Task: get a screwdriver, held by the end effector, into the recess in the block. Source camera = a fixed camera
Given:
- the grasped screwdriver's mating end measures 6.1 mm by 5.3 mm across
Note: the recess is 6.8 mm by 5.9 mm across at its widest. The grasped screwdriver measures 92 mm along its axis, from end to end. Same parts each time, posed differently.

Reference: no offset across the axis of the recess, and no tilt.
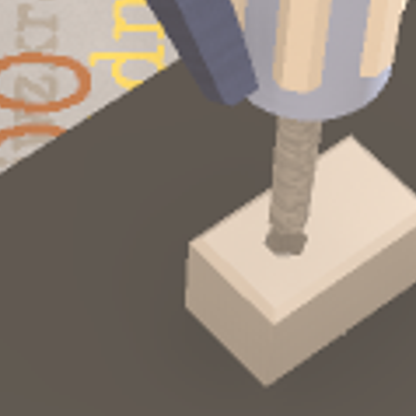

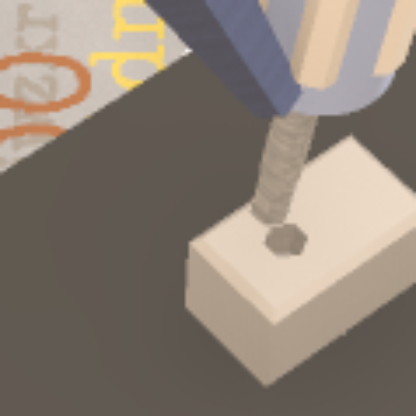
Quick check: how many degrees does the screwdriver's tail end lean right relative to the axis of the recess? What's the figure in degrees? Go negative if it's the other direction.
+6
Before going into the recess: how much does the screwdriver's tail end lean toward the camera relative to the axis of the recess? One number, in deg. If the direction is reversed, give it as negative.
0
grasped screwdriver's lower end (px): (269, 211)
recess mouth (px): (285, 240)
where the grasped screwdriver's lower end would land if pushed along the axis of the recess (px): (267, 226)
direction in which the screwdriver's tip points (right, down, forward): [-0.10, 0.45, 0.89]

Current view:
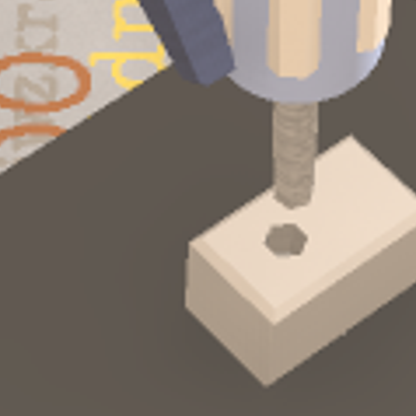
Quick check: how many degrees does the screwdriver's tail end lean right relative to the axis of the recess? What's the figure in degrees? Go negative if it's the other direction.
-3
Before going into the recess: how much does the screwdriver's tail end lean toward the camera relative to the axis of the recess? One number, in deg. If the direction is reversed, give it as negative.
+4
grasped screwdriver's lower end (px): (293, 193)
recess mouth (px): (285, 240)
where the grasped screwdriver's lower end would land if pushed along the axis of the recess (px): (286, 250)
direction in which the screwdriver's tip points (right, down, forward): [0.06, 0.42, 0.91]
